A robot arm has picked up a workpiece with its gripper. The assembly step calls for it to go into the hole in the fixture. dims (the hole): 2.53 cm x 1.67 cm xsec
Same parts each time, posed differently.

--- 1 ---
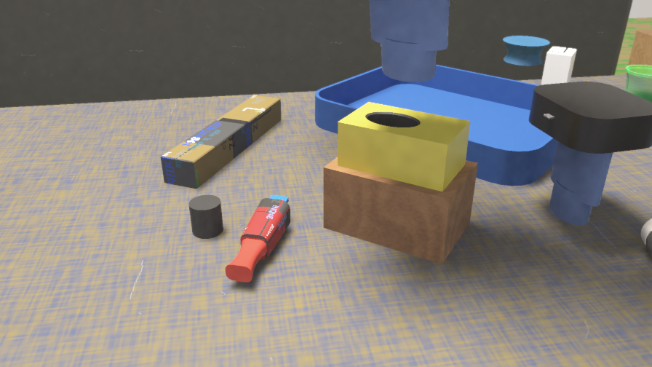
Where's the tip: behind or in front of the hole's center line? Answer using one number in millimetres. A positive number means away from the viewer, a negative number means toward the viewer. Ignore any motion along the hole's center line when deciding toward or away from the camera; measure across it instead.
-4.4
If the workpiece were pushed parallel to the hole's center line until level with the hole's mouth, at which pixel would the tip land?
(404, 123)
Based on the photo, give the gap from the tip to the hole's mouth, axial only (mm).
23.5 mm

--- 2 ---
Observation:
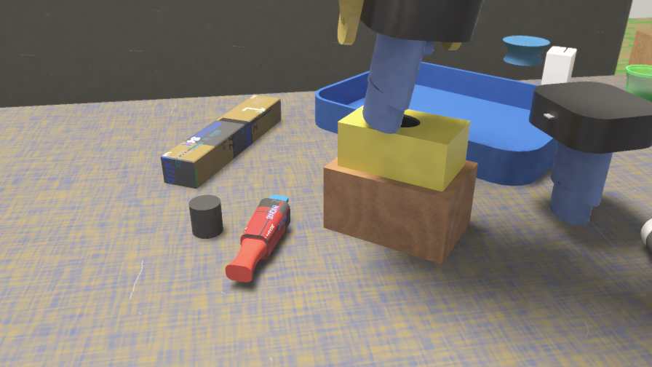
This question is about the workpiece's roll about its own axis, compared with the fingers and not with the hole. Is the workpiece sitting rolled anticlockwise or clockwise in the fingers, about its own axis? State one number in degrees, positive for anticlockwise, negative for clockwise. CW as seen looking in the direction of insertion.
0
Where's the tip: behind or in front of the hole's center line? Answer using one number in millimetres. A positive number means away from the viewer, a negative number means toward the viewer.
-8.3
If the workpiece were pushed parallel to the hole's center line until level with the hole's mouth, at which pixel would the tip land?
(380, 125)
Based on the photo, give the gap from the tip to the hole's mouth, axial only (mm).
2.1 mm

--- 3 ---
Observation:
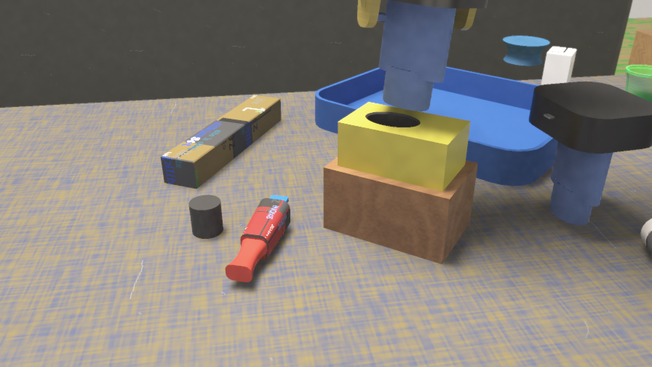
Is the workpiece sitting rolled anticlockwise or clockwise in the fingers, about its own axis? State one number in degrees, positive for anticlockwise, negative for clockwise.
+19
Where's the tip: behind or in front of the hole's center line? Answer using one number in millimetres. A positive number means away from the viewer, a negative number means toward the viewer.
+7.6
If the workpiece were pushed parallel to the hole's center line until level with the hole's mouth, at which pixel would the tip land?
(404, 114)
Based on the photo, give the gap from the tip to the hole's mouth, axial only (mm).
4.8 mm

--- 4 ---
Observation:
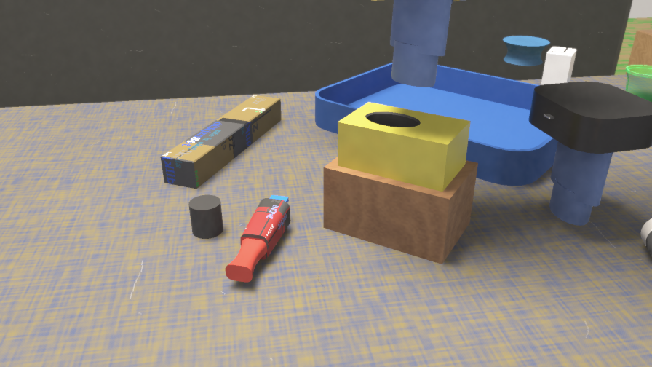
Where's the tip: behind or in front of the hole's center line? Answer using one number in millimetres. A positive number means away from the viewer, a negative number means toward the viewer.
+3.5
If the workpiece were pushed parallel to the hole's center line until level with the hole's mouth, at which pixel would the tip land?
(409, 117)
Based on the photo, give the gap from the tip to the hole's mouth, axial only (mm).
17.5 mm

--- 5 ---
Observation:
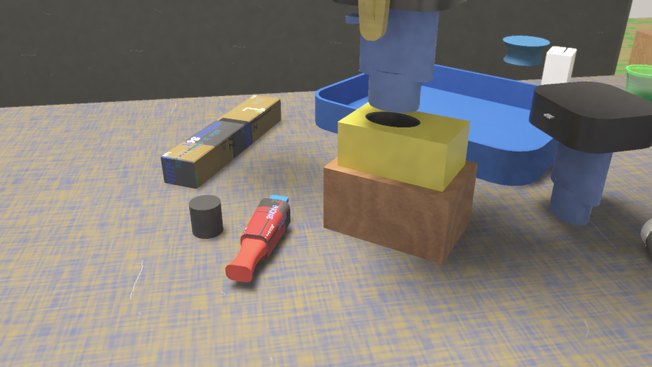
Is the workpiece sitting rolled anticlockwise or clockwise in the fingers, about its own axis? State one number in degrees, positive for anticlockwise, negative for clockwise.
0
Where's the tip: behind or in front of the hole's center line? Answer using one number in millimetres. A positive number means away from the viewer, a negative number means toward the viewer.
0.0
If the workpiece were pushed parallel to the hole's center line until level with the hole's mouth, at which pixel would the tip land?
(392, 119)
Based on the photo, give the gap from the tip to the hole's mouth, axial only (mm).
6.6 mm

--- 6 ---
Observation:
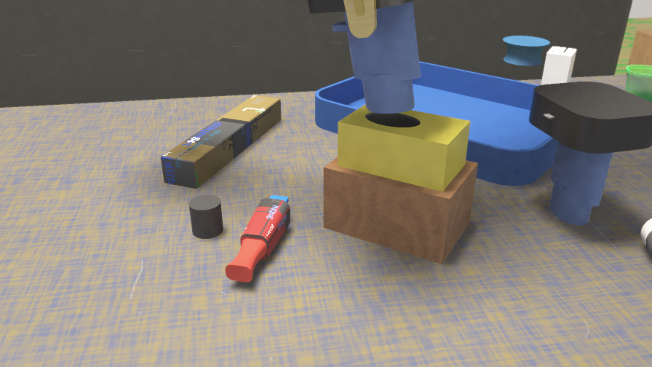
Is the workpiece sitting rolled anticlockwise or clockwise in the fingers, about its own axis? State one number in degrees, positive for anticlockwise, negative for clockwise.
-26
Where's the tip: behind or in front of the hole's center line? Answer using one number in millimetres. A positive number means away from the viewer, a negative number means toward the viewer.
-4.1
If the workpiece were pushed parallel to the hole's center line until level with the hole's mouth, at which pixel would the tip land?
(389, 122)
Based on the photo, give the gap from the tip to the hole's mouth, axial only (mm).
7.0 mm

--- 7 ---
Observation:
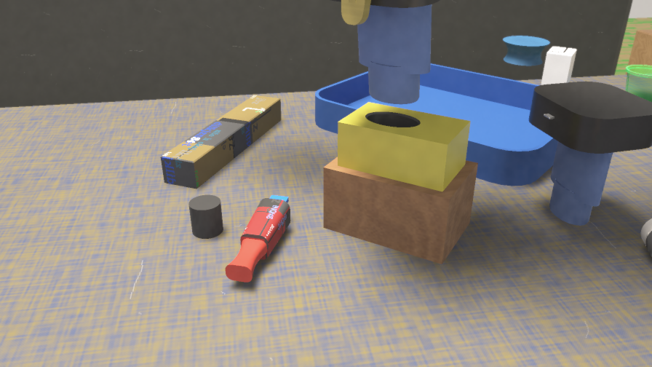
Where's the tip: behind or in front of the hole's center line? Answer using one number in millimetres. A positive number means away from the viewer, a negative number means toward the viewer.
-0.1
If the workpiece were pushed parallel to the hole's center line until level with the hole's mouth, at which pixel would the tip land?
(392, 119)
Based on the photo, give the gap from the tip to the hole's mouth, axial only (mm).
11.2 mm

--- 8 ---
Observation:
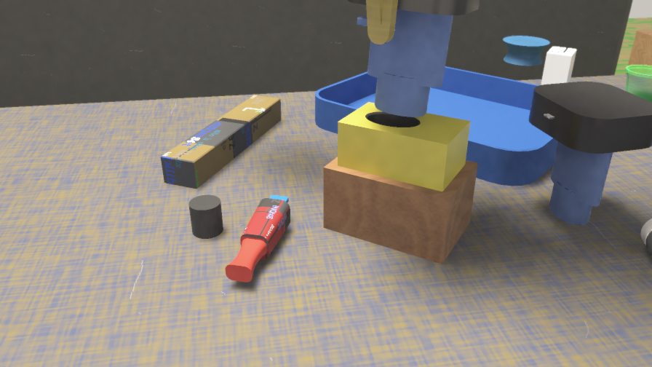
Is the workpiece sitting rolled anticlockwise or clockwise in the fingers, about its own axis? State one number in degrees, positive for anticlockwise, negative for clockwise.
+9
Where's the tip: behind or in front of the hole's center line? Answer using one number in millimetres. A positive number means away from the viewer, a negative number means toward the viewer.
-0.7
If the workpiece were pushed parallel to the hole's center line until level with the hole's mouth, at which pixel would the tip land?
(399, 120)
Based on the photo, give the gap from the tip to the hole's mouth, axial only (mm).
4.8 mm
